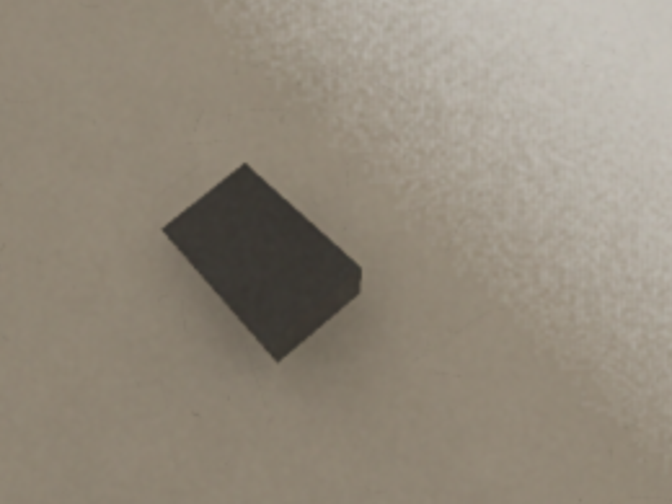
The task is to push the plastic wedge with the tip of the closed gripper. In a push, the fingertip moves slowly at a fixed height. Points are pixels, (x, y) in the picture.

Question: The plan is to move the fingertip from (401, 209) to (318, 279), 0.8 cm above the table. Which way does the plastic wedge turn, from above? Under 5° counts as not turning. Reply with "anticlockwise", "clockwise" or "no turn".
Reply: clockwise
